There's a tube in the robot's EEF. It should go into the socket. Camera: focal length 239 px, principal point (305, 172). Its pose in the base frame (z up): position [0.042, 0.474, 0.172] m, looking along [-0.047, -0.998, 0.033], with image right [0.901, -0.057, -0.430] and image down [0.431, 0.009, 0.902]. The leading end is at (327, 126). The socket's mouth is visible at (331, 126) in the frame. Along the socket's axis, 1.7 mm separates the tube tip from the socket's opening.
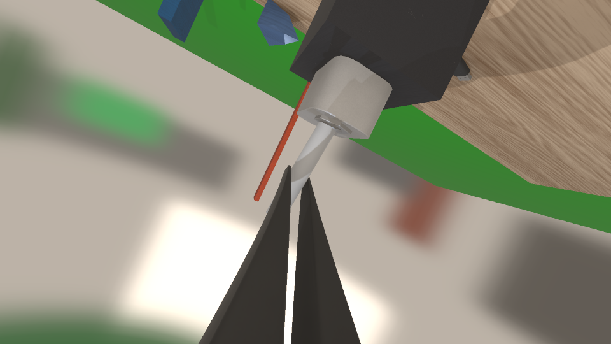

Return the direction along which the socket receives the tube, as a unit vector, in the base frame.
[0.00, 0.00, -1.00]

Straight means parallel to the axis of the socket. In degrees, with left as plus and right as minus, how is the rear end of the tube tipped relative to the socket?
+5°

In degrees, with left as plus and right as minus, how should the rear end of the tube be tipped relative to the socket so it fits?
-5°

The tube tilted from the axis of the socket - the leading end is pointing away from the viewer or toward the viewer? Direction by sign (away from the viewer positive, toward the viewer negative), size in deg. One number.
+1

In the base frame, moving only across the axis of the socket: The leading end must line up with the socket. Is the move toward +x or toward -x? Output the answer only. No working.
+x

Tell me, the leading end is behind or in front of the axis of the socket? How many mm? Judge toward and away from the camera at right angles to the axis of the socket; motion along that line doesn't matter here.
Hard to tell from this view: somewhere between 12 mm in front and 4 mm behind. I'd look again from closer, or from another side.

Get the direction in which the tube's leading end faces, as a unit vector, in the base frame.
[0.09, -0.03, -1.00]

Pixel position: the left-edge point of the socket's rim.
(323, 122)

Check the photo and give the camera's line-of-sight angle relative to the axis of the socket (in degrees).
80

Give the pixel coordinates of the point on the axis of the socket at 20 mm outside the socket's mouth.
(319, 152)

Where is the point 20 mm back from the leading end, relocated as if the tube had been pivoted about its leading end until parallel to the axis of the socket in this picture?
(314, 152)

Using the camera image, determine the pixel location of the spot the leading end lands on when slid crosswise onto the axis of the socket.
(330, 129)

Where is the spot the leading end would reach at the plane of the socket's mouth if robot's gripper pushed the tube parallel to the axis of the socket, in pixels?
(328, 124)
